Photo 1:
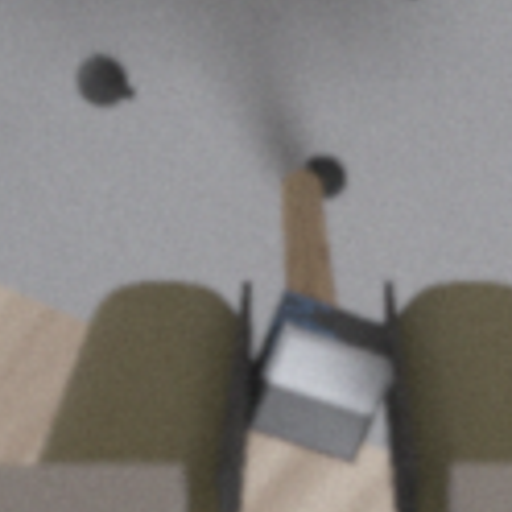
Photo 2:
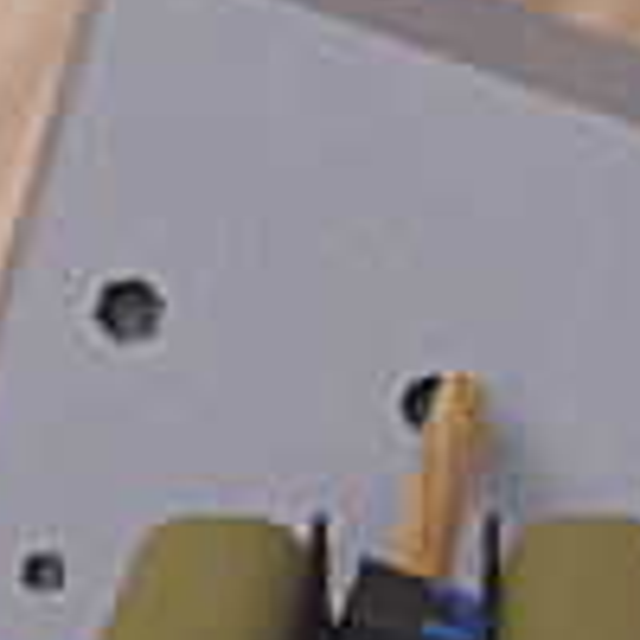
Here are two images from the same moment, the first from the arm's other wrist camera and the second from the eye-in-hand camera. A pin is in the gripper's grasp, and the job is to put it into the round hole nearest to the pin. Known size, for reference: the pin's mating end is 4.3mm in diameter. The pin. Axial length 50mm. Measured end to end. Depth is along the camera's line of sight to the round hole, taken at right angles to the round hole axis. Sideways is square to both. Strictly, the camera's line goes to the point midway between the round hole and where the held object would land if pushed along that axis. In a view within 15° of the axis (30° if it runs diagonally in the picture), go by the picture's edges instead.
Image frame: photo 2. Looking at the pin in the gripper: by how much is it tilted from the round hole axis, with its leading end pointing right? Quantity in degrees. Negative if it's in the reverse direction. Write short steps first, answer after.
Leading end at [460, 400]
30 mm back along its center line: [423, 554]
If it were straight, that would be at [513, 550]
The difference has a component of 85.7 px left
At about 14.59 px/mm, that's 85.7 / 14.59 = 5.9 mm
Its back end leans asin(5.9 / 30) = 11° that way, so its leading end points right
So: 11

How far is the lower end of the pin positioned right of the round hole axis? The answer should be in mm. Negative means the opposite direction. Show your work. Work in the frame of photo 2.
Leading end at [460, 400], round hole at [432, 405]
Gap along the axis ≈ 1.9 mm
Pushed straight in, it lands at [457, 392]
Its miss has a component of 28.0 px right
Scale that way ≈ 12.43 px/mm
Offset = 28.0 / 12.43 = 2.3 mm
So: 2.3

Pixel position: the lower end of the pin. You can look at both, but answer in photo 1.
[300, 190]

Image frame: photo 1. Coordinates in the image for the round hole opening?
[323, 177]

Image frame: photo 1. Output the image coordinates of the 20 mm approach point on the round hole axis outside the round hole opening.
[288, 240]

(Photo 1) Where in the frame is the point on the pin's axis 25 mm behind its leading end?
[308, 275]

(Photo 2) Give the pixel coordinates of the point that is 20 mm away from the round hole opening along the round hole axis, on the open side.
[462, 499]

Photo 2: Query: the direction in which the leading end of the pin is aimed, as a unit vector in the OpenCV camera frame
[0.04, -0.43, 0.90]

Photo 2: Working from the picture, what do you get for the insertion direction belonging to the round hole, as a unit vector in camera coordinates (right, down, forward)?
[-0.16, -0.42, 0.89]

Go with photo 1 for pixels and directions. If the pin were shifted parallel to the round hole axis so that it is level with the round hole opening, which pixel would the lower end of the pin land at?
[303, 184]

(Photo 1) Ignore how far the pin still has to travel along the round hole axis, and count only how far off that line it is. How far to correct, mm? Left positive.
-1.4 mm

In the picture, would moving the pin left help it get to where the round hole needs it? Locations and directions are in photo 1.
No
